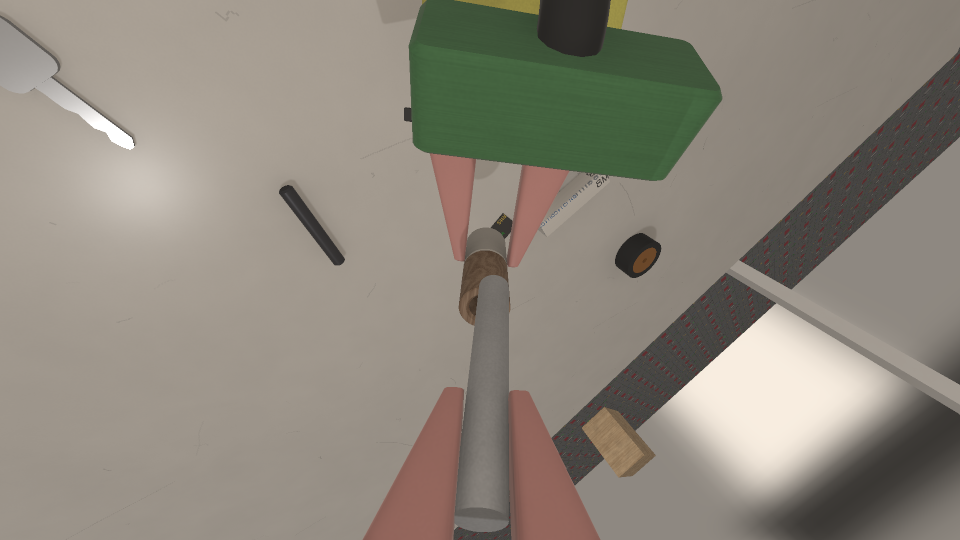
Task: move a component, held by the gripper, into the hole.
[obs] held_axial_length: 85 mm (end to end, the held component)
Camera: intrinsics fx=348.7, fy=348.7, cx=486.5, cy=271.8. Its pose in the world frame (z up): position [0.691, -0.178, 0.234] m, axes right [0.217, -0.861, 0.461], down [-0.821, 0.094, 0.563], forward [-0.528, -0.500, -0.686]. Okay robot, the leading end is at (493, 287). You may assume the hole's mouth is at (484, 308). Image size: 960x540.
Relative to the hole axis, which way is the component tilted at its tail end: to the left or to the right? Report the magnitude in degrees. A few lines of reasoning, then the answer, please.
Leading end at (493, 287)
50 mm back along its center line: (488, 386)
If it were straight, that would be at (495, 384)
The difference has a component of 7.4 px to the left
At about 3.35 px/mm, that's 7.4 / 3.35 = 2.2 mm
Its tail end leans asin(2.2 / 50) = 3° that way, so its leading end points to the right
Answer: Left, 3°
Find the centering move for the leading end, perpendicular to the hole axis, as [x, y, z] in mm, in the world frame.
[-18.6, 0.0, 0.0]
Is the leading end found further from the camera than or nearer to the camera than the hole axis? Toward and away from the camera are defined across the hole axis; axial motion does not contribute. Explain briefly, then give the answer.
Leading end at (493, 287), hole at (484, 308)
Gap along the axis ≈ 8.4 mm
Pushed straight in, it lands at (493, 276)
Its miss has a component of 32.5 px nearer to the camera
Scale that way ≈ 1.79 px/mm
Offset = 32.5 / 1.79 = 18.2 mm
Answer: Nearer
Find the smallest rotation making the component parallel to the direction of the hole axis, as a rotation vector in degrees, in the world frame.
[2, 2, -1]
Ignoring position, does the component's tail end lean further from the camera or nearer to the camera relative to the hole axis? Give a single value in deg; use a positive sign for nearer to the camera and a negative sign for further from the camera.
-1
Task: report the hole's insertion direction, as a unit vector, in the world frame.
[0.00, -0.48, -0.88]
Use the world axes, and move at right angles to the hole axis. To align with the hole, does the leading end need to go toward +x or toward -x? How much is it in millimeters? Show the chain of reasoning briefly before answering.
Move to the right ≈ -4.1 mm, along [0.22, -0.86, 0.47]
Move further from the camera ≈ 18.1 mm, along [-0.98, -0.19, 0.10]
x: -4.1 × 0.22 + 18.1 × -0.98 = -18.6 mm
Answer: -x, 18.6 mm
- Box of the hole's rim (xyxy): [468, 296, 500, 320]
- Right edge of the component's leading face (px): (508, 287)
